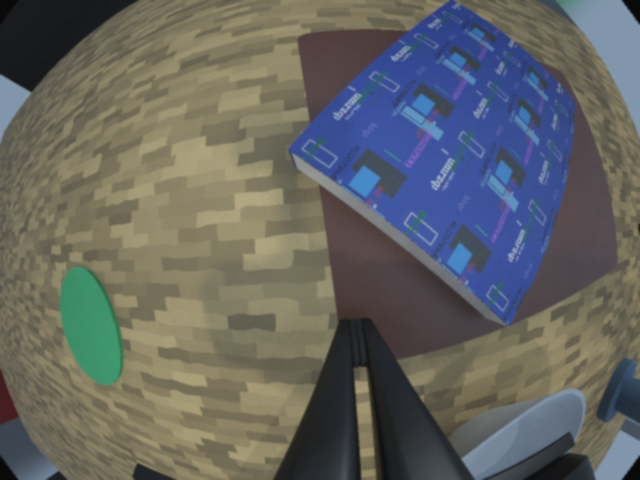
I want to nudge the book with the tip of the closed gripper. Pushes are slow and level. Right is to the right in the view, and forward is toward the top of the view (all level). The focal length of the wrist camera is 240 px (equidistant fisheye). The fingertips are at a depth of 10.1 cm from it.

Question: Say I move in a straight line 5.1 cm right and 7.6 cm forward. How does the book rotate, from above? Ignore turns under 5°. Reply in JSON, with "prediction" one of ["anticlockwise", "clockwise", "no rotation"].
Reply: {"prediction": "no rotation"}

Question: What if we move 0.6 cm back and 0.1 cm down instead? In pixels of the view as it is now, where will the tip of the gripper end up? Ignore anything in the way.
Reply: [354, 333]
